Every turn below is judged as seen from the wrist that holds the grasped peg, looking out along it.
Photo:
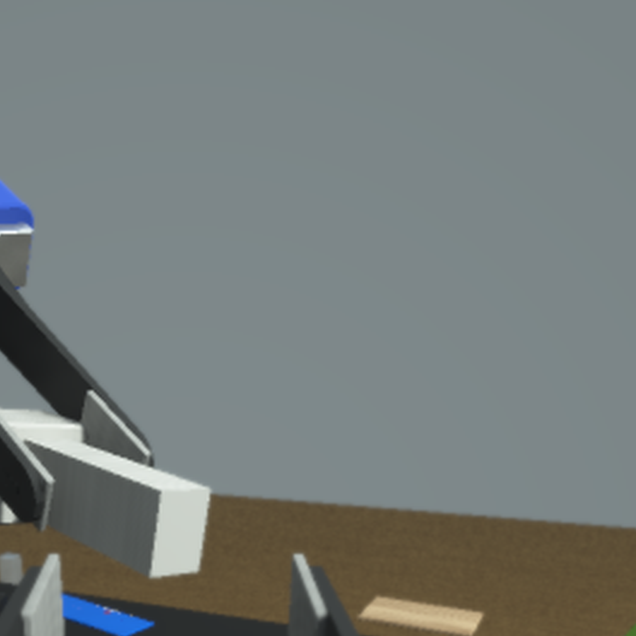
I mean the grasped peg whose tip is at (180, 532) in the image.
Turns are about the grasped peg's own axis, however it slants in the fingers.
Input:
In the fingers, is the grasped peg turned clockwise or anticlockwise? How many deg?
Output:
anticlockwise, 13°
